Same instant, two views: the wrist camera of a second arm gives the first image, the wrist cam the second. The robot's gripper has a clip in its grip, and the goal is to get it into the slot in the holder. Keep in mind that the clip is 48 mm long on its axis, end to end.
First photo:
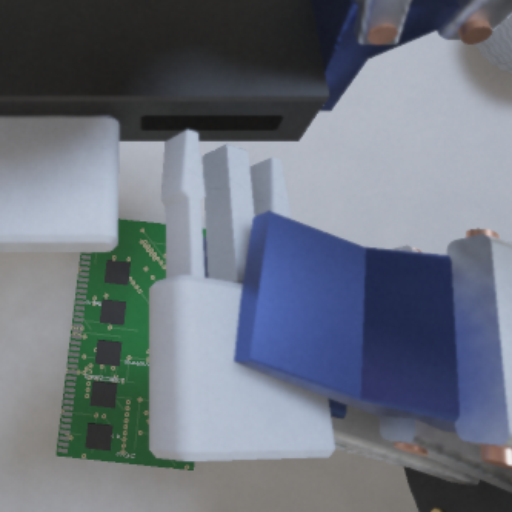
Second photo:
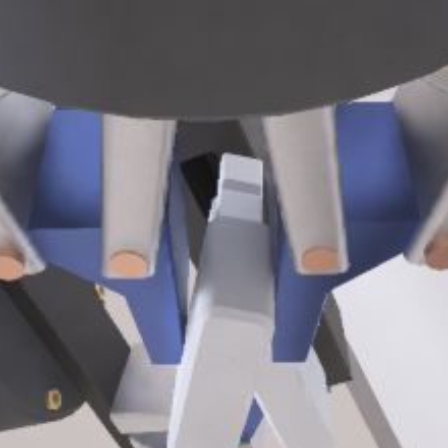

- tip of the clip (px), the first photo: x=224, y=151
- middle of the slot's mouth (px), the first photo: x=210, y=123
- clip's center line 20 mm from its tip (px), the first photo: x=232, y=259
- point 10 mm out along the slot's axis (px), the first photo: x=214, y=173
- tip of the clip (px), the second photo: x=230, y=212
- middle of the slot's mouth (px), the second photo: x=224, y=215
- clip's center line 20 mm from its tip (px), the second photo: x=225, y=276
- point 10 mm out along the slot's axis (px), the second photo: x=223, y=242
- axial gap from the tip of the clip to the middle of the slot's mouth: 0.0049 m
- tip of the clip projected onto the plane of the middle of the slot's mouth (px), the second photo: x=230, y=199
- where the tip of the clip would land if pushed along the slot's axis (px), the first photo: x=222, y=128
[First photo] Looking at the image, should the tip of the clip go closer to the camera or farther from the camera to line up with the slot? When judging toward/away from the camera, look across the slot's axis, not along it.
closer
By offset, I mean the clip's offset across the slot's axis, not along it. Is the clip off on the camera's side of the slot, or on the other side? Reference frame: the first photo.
the other side
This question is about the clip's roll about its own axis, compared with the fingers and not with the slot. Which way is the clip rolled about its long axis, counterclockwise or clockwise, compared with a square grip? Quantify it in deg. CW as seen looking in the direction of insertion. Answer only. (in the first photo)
12.8° clockwise
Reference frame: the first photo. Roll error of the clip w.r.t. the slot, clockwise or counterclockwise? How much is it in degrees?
34.2° clockwise
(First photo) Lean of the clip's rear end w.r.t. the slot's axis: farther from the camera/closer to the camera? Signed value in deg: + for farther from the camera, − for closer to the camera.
-2.5
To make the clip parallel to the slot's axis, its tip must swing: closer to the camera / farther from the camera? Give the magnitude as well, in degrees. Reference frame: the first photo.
2.5° closer
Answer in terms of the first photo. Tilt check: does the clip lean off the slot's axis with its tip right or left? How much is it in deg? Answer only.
0.6° right
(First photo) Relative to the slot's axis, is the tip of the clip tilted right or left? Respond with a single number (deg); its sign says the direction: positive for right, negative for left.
0.6
